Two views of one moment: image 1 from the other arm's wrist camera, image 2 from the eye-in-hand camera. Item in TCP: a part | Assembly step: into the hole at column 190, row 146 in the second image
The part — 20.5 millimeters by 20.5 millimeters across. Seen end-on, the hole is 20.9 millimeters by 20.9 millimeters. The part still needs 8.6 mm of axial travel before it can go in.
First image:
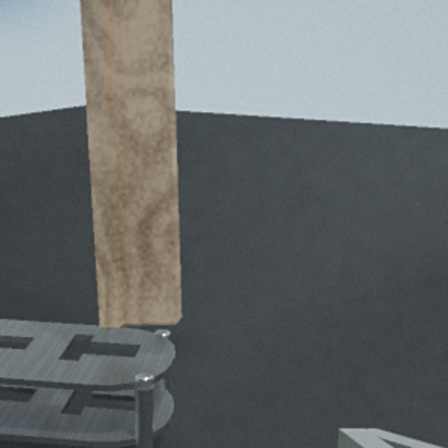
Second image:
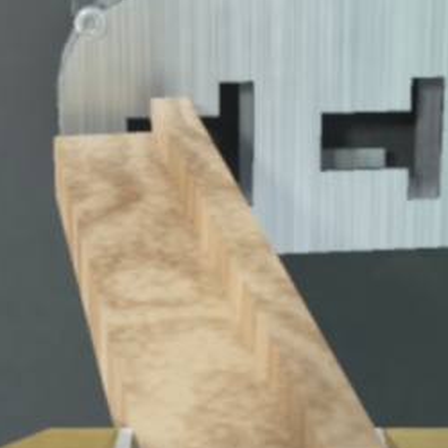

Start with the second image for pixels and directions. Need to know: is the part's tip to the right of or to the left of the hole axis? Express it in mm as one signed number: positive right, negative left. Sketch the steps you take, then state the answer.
Tip at (120, 161), hole at (190, 146)
Gap along the axis ≈ 8.6 mm
Pushed straight in, it lands at (117, 149)
Its miss has a component of 72.9 px left
Scale that way ≈ 6.13 px/mm
Offset = 72.9 / 6.13 = 11.9 mm
So: -11.9
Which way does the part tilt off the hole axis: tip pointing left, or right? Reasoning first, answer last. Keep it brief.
Tip at (120, 161)
50 mm back along its center line: (174, 301)
If it were straight, that would be at (142, 249)
The difference has a component of 30.7 px right
At about 8.07 px/mm, that's 30.7 / 8.07 = 3.8 mm
Its back end leans asin(3.8 / 50) = 4° that way, so its tip points left
So: left
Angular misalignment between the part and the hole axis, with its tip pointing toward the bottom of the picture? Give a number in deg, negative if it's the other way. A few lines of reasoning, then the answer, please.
Tip at (120, 161)
50 mm back along its center line: (174, 301)
If it were straight, that would be at (142, 249)
The difference has a component of 54.8 px toward the bottom of the picture
At about 7.71 px/mm, that's 54.8 / 7.71 = 7.1 mm
Its back end leans asin(7.1 / 50) = 8° that way, so its tip points toward the top of the picture
So: -8
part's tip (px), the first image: (143, 322)
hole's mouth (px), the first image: (102, 348)
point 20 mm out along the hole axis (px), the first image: (101, 281)
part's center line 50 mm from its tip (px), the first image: (135, 134)
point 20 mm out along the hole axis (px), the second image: (204, 173)
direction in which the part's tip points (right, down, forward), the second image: [-0.22, -0.43, 0.88]
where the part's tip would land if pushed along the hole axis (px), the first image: (143, 351)
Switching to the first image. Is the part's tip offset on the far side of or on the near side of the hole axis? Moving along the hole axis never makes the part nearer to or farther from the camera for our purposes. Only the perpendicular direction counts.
near side
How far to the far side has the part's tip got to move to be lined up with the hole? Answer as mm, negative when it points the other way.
2.0
